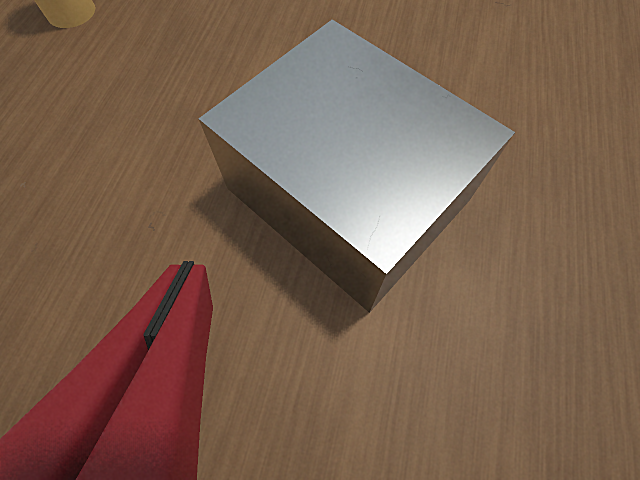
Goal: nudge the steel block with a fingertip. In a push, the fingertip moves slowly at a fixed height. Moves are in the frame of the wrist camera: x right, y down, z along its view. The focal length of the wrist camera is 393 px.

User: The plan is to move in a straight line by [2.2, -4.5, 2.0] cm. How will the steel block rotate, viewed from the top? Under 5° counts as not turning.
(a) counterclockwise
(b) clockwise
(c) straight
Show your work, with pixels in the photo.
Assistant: The push goes from [193, 283] to [285, 130].
In the photo, it goes mostly up.
The center of mass is at [350, 164]. Projected to the push's height, it's at [353, 137].
The push's line passes left of the center of mass.
Pushing up, left of the center of mass, turns it clockwise.
Answer: b

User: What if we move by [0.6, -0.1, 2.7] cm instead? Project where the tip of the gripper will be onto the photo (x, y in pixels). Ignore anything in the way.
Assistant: [238, 271]

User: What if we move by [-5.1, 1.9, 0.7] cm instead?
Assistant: [13, 350]
